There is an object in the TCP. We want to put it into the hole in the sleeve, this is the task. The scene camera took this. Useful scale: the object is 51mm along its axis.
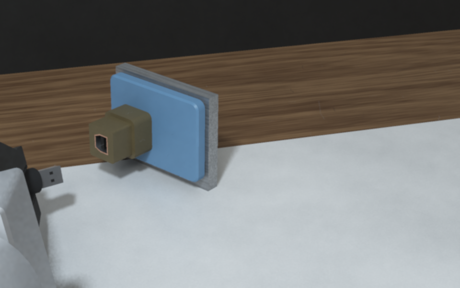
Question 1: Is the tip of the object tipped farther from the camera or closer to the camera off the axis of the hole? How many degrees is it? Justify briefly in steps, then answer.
If it were straight, the object would be seen about 56° from end-on
It's seen about 58° from end-on
Its back end leans 58 - 56 = 2° farther from the camera, so its tip points closer to the camera
Answer: Closer, 2°
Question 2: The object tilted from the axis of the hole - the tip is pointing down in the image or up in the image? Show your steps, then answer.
Tip at (57, 174)
10 mm back along its center line: (39, 179)
If it were straight, that would be at (41, 181)
The difference has a component of 3.0 px up in the image
At about 2.19 px/mm, that's 3.0 / 2.19 = 1.4 mm
Its back end leans asin(1.4 / 10) = 8° that way, so its tip points down in the image
Answer: Down
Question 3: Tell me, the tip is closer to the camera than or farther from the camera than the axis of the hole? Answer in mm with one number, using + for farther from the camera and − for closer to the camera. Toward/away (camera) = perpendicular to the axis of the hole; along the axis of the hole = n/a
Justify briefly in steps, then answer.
Tip at (57, 174), hole at (101, 143)
Gap along the axis ≈ 36.2 mm
Pushed straight in, it lands at (113, 148)
Its miss has a component of 9.4 px closer to the camera
Scale that way ≈ 1.25 px/mm
Offset = 9.4 / 1.25 = 7.5 mm
Answer: -7.5
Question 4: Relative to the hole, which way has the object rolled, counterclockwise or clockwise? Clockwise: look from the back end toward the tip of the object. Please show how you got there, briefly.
Across its tip, its midline runs from (56, 165) to (59, 182)
Matched to the hole, that would run from (57, 166) to (57, 181)
So it's rolled about 20° counterclockwise
Answer: Counterclockwise
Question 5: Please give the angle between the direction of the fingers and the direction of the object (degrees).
52°
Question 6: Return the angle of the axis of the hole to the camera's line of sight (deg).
52°
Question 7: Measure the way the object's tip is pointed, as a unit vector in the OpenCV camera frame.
[0.71, -0.21, 0.68]
